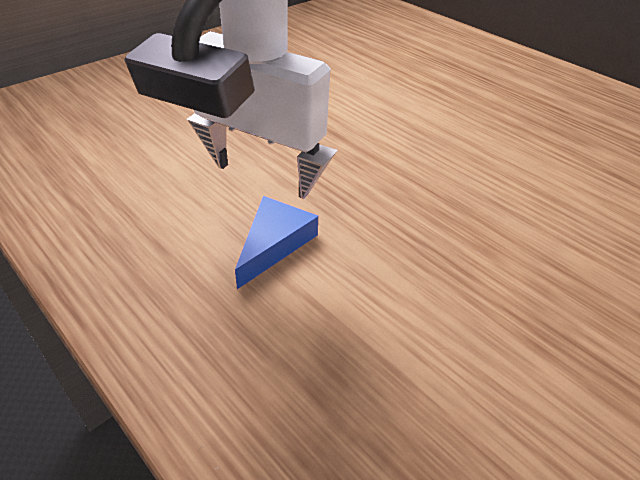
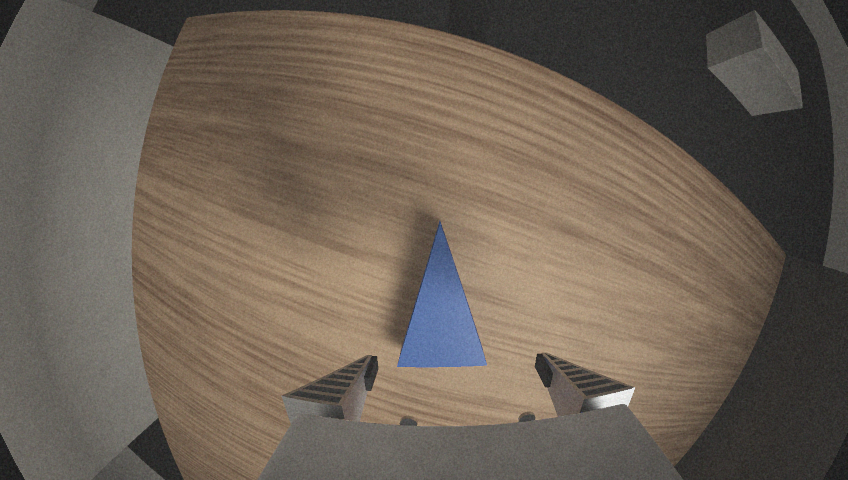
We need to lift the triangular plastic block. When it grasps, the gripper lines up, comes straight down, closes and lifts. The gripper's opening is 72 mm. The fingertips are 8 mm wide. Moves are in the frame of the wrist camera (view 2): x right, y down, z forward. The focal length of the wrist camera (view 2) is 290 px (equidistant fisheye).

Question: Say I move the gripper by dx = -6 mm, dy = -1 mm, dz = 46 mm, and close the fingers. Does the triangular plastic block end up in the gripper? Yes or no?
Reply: No

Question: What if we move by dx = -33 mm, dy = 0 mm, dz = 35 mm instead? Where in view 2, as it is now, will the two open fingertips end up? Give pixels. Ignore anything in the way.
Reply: [331, 335] and [456, 339]

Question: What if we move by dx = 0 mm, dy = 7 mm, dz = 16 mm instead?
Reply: [383, 361] and [523, 360]

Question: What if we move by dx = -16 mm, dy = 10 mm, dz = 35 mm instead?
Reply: [360, 353] and [485, 355]

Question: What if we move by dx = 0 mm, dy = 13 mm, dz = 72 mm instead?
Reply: [394, 337] and [497, 336]
